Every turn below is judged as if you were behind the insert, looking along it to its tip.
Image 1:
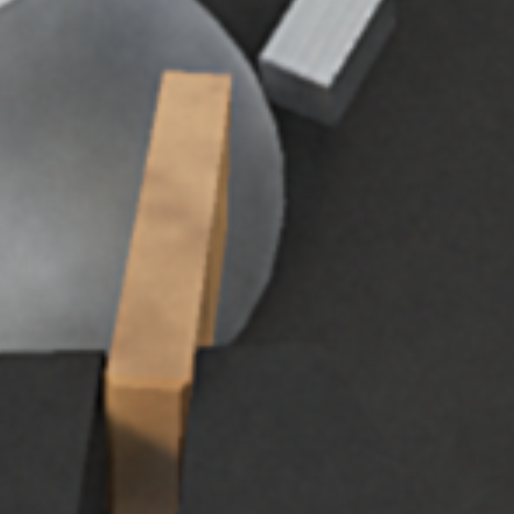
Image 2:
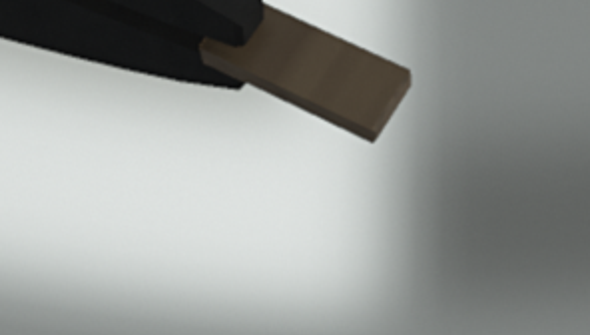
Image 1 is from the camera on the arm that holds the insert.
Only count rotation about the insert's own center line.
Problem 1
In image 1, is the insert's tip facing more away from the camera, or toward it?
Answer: away

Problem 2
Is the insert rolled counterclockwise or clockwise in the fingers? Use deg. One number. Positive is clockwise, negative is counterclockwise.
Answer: 5
